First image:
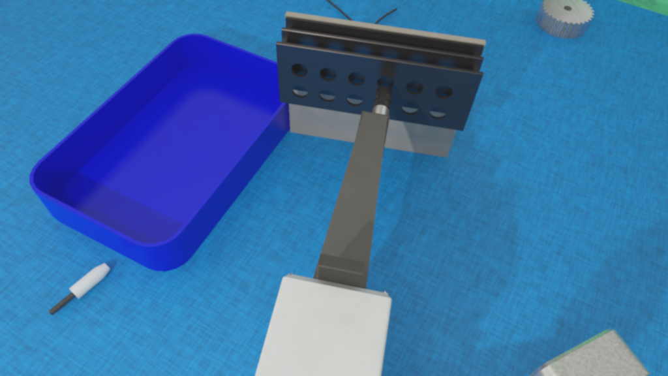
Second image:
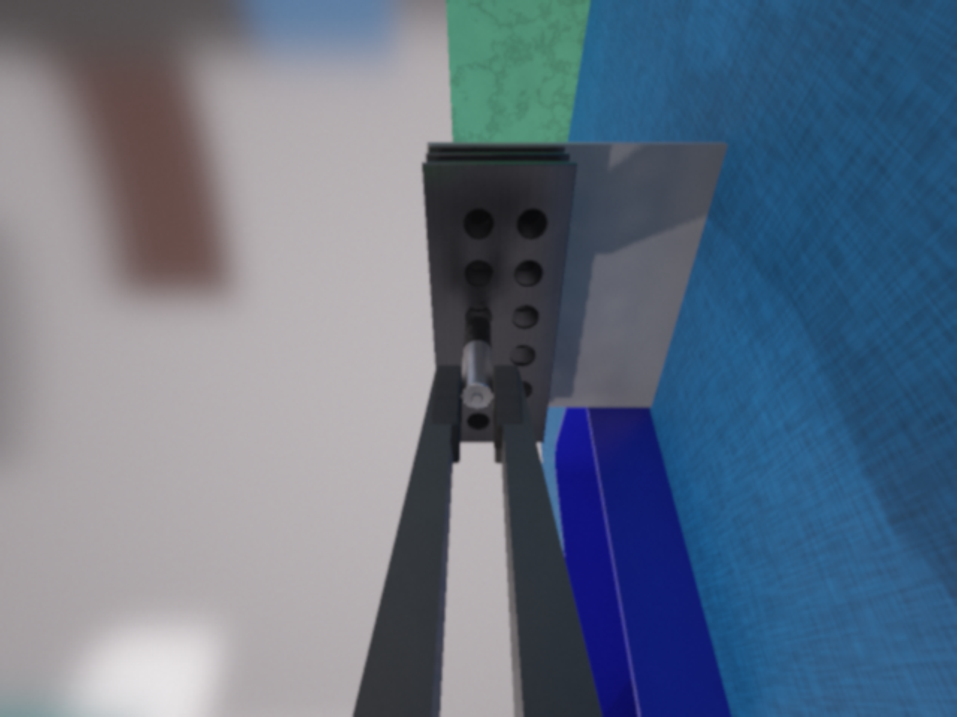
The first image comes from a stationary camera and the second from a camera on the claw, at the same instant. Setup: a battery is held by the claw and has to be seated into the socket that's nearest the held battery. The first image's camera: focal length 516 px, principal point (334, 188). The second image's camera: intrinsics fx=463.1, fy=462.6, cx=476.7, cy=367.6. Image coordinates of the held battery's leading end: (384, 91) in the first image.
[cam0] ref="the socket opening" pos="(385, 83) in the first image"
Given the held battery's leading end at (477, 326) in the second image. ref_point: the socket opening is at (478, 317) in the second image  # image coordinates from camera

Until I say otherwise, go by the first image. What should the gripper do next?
It's lined up and straight, so push it straight in.
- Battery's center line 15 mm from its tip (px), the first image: (381, 107)
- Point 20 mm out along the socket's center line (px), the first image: (381, 104)
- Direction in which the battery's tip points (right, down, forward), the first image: [0.18, -0.79, 0.59]
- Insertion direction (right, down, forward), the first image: [0.18, -0.79, 0.58]
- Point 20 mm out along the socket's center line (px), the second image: (478, 343)
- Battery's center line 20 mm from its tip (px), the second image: (477, 354)
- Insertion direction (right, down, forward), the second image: [0.00, -0.59, 0.81]
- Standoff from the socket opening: 0.008 m
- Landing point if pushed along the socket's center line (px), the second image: (477, 316)
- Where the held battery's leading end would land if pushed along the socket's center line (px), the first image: (385, 83)

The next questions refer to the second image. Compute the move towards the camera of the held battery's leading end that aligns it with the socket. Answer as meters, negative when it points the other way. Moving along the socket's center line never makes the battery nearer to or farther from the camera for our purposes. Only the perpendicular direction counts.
0.000
